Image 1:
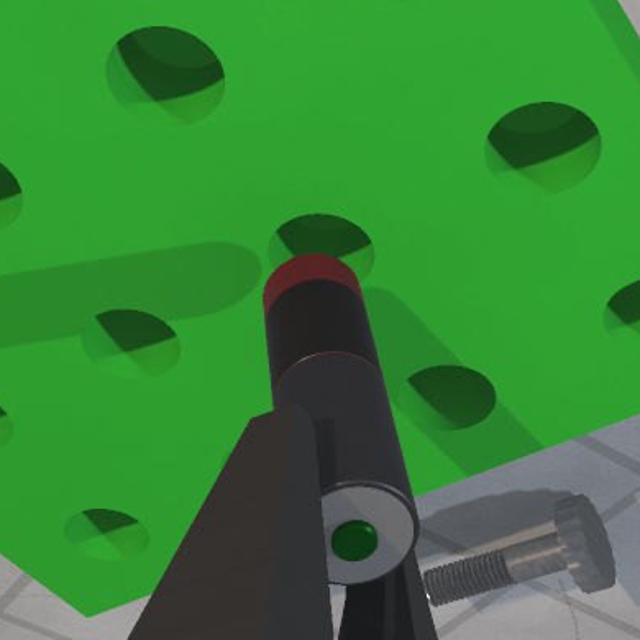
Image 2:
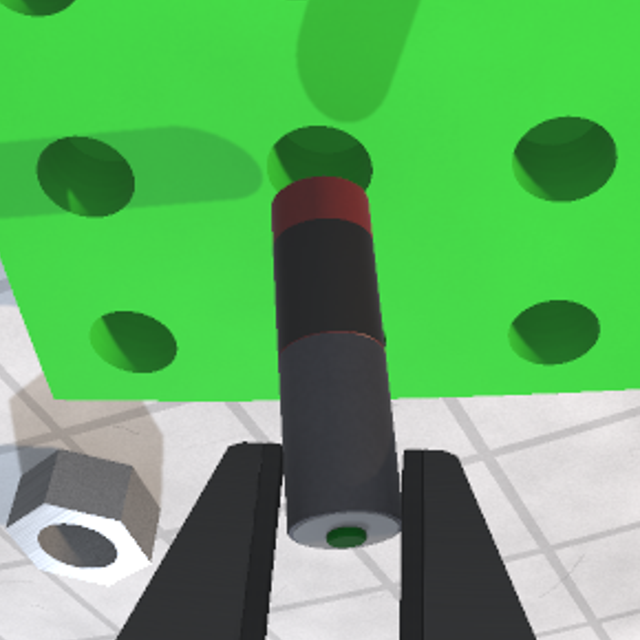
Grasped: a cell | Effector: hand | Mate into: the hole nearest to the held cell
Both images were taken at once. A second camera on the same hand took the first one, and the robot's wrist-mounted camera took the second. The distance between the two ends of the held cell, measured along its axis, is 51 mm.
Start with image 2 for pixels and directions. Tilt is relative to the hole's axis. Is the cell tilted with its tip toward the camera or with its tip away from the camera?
It's tilted 14° with its tip toward the camera.
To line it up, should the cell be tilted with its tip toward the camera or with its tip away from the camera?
Tilt it 14° with its tip away from the camera.
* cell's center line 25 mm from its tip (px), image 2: (331, 354)
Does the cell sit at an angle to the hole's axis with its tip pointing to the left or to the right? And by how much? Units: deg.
8 deg left
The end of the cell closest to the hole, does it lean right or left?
It leans left.
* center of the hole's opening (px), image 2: (319, 169)
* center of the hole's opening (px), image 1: (321, 255)
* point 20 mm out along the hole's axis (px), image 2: (310, 256)
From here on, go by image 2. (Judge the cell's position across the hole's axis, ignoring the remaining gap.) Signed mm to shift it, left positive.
1 mm
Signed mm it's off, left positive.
-1 mm
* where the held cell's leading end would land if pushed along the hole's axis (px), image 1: (315, 253)
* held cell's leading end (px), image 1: (311, 295)
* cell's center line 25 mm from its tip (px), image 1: (329, 397)
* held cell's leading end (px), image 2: (319, 204)
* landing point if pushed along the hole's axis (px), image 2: (323, 166)
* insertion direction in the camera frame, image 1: [0.04, -0.61, 0.79]
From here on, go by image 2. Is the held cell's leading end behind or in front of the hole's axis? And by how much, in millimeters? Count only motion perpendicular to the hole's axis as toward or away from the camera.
1 mm in front
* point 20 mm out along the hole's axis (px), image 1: (312, 352)
